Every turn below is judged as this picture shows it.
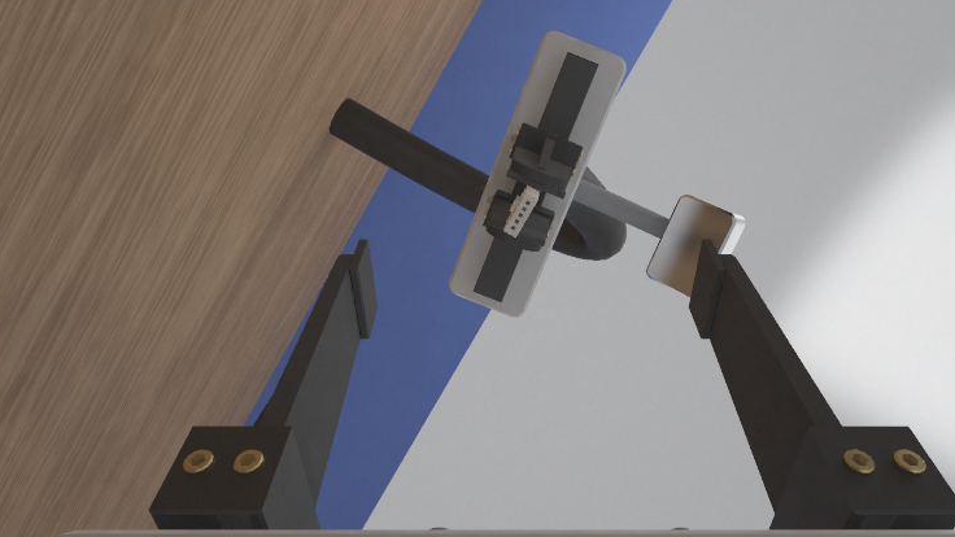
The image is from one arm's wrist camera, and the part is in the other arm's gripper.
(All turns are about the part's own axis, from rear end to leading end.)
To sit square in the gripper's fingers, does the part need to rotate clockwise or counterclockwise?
Counterclockwise

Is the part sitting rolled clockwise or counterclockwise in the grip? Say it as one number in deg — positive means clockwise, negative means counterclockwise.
+9
